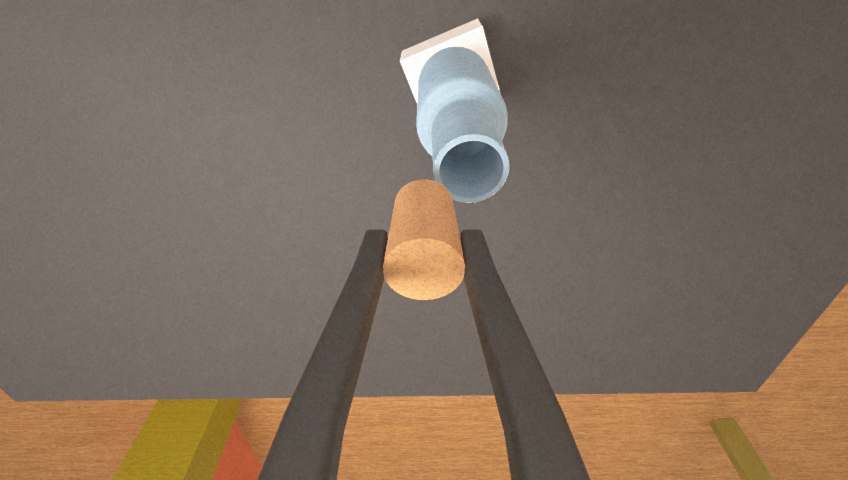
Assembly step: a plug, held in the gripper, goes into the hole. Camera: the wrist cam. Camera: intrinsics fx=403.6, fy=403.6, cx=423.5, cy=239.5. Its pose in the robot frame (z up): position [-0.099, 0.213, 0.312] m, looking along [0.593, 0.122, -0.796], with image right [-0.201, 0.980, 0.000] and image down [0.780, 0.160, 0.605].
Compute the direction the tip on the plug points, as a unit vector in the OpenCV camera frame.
[0.00, -0.61, 0.79]
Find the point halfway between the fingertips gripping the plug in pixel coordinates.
(424, 239)
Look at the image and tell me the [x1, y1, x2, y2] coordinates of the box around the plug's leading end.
[394, 179, 453, 228]
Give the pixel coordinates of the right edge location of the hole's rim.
(503, 167)
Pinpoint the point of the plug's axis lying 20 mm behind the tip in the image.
(423, 232)
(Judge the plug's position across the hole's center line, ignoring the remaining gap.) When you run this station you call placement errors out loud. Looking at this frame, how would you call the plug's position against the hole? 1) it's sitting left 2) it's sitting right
1
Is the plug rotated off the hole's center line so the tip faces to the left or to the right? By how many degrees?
0°
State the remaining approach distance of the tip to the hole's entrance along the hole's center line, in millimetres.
9.5 mm
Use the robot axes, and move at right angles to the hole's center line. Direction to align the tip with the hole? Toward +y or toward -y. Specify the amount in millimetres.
18.0 mm +y
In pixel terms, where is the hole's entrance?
(471, 170)
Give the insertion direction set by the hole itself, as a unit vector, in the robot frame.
[0.00, 0.00, -1.00]
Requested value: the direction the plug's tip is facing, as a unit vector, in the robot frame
[-0.01, 0.00, -1.00]
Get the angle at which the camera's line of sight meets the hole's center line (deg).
28
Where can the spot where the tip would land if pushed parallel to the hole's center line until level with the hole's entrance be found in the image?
(423, 194)
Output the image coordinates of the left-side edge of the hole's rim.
(439, 174)
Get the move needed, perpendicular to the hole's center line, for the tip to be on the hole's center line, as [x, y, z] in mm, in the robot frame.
[-15.6, 18.0, 0.0]
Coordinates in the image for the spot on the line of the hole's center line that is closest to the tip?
(473, 181)
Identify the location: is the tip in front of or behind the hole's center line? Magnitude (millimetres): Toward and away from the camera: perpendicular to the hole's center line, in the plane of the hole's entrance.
9.2 mm behind
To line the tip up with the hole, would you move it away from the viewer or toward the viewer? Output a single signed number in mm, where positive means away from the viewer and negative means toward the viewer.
-9.2
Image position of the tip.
(423, 205)
